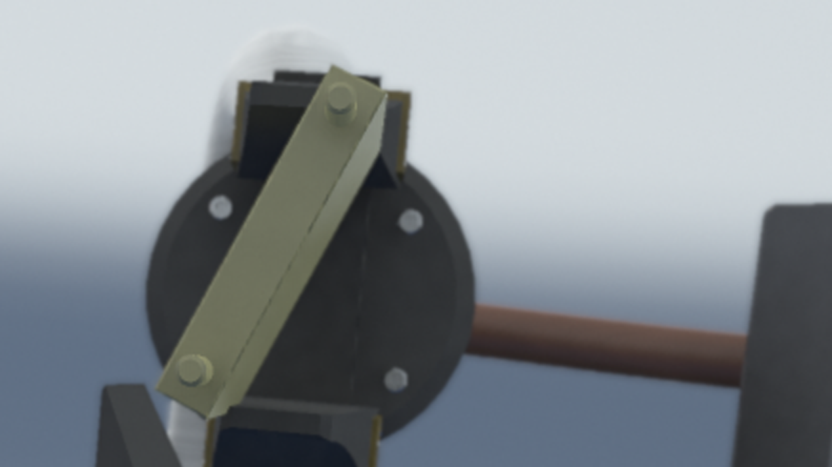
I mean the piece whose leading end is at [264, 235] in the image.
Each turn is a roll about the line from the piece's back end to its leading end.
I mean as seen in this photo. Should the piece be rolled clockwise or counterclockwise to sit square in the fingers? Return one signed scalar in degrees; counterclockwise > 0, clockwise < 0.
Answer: 24

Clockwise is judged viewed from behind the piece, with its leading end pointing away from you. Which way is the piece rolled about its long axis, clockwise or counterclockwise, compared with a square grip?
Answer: counterclockwise

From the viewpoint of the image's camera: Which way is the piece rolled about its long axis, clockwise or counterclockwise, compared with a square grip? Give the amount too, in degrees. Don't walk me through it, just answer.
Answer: clockwise, 24 deg

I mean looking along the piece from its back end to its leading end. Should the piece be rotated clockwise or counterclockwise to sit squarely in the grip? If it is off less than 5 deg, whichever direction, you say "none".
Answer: clockwise
